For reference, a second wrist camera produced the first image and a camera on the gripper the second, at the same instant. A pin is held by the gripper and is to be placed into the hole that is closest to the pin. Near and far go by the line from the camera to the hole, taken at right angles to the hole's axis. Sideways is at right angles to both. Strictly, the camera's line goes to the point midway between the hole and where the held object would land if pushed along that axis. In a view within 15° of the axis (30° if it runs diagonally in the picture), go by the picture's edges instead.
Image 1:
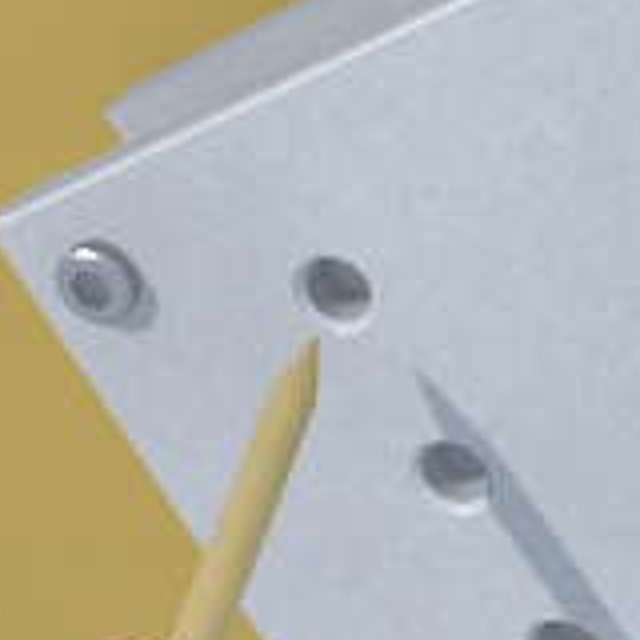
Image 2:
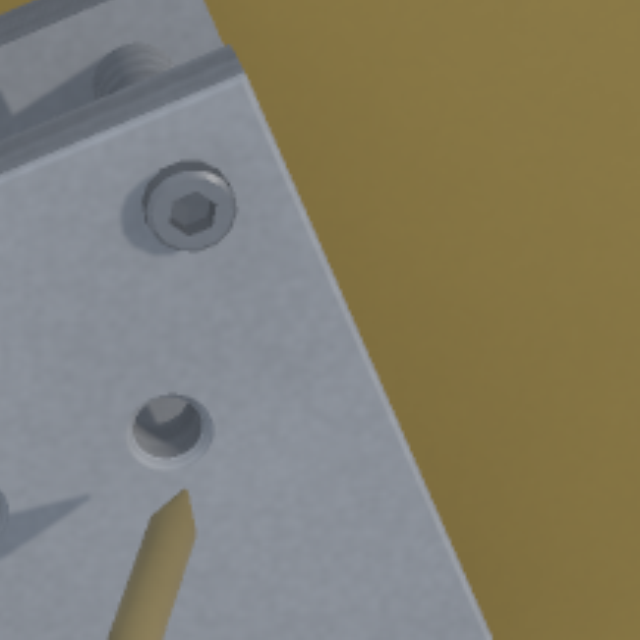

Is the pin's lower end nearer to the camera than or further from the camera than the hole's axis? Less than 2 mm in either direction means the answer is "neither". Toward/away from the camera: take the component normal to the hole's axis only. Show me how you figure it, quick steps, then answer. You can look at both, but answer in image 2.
Image 2: leading end at [185, 491], hole at [169, 433]
Image 1: leading end at [315, 338], hole at [334, 295]
Let g be the gap along the axis, d the offset away from image 2's camera, and s the offset to the right in image 2
s ≈ -0.3 mm
In image 2 it looks 3.1 mm out along the axis: 0.55 g + 0.84 d = 3.1
In image 1 it looks 2.3 mm out along the axis: 0.62 g - 0.69 d - 0.37 s = 2.3
Solving: g = 4.4 mm, d = 0.8 mm
Answer: neither

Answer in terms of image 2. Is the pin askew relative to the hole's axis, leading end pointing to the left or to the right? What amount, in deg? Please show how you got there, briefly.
Leading end at [185, 491]
10 mm back along its center line: [149, 597]
If it were straight, that would be at [224, 603]
The difference has a component of 69.2 px to the left
At about 20.07 px/mm, that's 69.2 / 20.07 = 3.4 mm
Its tail end leans asin(3.4 / 10) = 20° that way, so its leading end points to the right
Answer: Right, 20°

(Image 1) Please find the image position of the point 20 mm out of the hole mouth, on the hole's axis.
[169, 501]

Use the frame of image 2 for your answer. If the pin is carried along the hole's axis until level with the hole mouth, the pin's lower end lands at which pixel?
[169, 446]

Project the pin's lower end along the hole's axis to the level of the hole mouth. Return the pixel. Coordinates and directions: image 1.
[349, 296]

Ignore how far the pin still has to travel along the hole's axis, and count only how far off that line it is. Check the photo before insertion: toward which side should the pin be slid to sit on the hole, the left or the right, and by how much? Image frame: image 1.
The left, 0.6 mm
